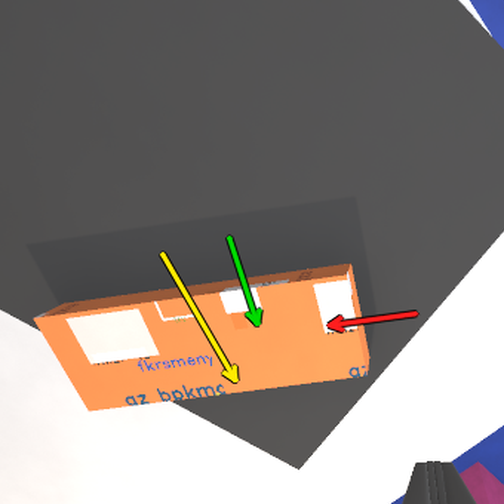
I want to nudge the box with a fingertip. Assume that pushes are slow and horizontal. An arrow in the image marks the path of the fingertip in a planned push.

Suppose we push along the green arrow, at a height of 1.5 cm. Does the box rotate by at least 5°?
Yes
